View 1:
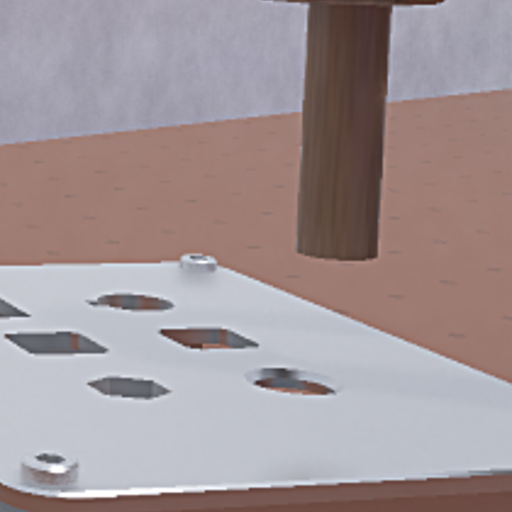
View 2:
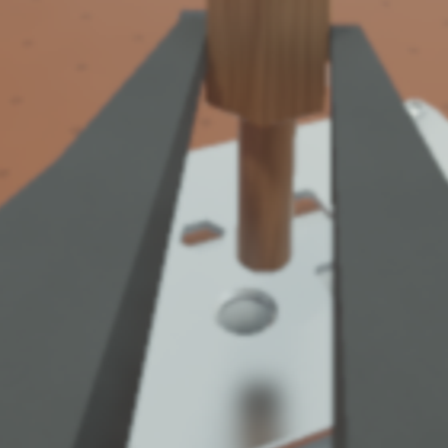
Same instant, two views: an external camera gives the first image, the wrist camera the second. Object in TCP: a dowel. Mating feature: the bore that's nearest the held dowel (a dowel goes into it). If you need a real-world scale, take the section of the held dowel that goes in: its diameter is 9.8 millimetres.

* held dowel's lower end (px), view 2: (263, 254)
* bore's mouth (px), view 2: (245, 310)
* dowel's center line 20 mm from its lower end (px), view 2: (266, 154)
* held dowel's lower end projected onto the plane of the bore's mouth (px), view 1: (326, 377)
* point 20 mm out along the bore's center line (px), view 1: (305, 223)
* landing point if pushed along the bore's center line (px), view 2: (261, 328)
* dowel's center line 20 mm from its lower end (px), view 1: (344, 93)

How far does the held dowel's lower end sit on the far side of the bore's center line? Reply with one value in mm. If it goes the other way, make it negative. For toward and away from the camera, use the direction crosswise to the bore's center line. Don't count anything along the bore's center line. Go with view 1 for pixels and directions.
3.6
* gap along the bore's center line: 16.0 mm
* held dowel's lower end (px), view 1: (336, 253)

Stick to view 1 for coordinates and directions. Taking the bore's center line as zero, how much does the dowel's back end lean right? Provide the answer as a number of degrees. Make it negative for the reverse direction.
-1
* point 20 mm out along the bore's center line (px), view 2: (247, 219)
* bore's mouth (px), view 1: (294, 381)

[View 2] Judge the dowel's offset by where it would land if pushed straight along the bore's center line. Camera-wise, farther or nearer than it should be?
Nearer

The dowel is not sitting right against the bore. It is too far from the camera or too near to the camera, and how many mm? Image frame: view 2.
Too near to the camera, by 4.3 mm.
